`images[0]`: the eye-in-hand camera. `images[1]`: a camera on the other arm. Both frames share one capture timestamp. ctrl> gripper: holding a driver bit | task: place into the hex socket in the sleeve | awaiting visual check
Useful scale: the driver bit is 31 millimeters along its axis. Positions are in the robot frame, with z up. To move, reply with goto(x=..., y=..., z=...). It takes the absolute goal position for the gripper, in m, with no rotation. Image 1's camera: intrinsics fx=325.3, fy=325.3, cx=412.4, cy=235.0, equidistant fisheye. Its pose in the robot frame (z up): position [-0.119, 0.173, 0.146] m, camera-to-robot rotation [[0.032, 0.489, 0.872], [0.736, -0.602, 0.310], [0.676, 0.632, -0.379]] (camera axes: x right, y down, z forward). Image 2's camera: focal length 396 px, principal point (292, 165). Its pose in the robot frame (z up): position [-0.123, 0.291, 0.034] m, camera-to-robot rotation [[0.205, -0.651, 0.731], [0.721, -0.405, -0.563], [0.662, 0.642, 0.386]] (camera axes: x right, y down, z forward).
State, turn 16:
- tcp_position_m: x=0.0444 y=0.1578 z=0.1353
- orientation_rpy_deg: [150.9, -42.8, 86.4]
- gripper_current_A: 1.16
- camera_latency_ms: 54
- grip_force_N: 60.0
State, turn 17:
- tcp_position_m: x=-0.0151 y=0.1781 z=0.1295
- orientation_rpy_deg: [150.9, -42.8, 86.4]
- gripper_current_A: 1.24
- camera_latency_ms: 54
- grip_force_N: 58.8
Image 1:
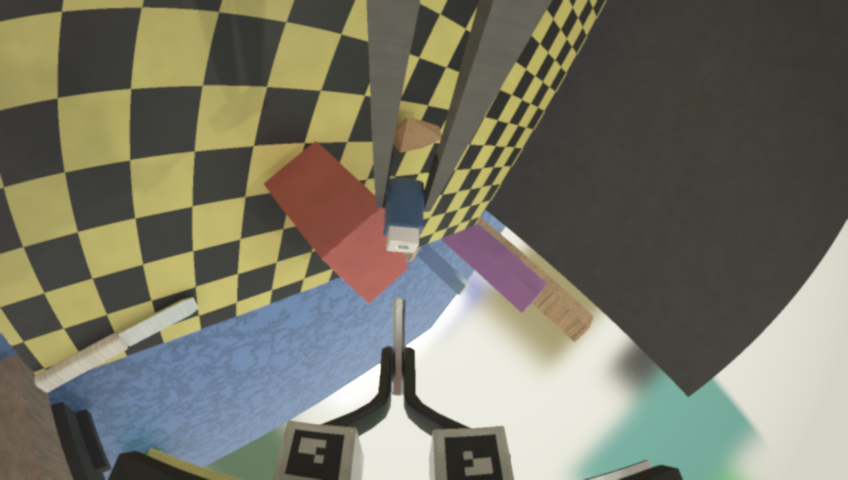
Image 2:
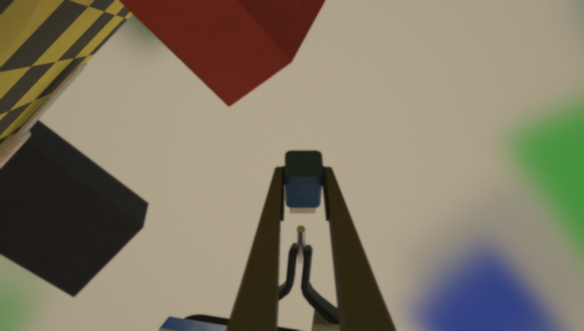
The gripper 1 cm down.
goto(x=-0.0151, y=0.1781, z=0.1195)
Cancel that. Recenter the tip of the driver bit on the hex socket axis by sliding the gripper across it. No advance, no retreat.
goto(x=-0.0153, y=0.1783, z=0.1298)
